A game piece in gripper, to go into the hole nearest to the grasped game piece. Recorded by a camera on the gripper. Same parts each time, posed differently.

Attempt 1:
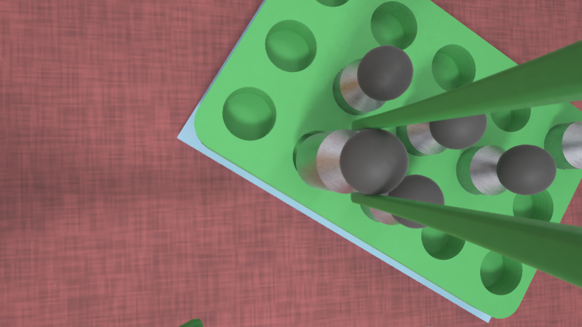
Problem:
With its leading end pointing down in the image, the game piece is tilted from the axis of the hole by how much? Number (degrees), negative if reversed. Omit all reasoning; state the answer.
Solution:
-3
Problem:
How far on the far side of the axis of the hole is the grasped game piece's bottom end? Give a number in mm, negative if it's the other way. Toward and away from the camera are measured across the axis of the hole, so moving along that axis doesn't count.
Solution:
-2
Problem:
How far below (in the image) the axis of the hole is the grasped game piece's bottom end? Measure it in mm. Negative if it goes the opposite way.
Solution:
2
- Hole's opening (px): [318, 156]
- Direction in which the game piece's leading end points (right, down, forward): [-0.29, -0.02, 0.96]
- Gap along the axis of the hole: 12 mm

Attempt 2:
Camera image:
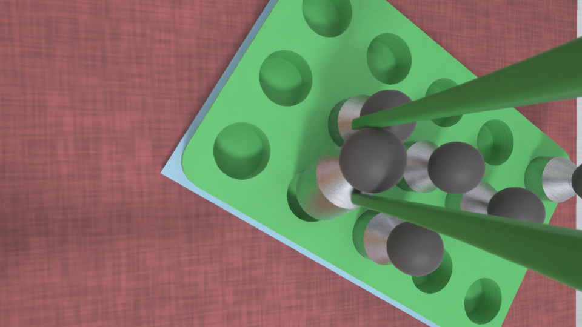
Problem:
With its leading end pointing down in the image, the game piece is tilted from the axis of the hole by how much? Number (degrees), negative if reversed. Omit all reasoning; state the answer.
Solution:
19
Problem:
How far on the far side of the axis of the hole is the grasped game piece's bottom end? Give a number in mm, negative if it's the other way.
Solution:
1
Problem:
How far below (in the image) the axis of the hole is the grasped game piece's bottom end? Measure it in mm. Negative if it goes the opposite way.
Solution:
-2
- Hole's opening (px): [312, 194]
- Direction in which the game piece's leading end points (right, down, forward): [-0.29, 0.31, 0.91]
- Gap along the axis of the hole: 8 mm

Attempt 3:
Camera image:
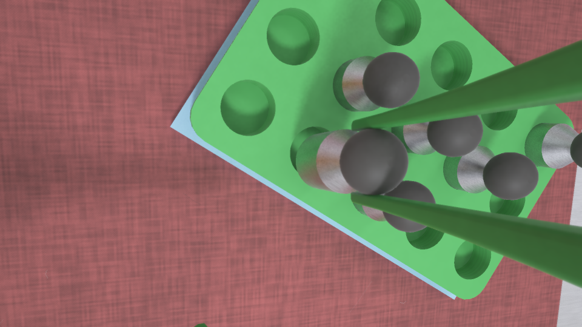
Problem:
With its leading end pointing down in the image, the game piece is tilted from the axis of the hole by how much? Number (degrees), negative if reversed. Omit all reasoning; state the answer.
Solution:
7
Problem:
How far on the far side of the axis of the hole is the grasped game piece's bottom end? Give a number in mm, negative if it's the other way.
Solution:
-1
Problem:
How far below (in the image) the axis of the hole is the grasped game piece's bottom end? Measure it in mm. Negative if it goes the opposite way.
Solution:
3
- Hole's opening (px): [315, 152]
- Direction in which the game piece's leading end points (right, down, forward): [-0.29, -0.02, 0.96]
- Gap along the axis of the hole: 13 mm
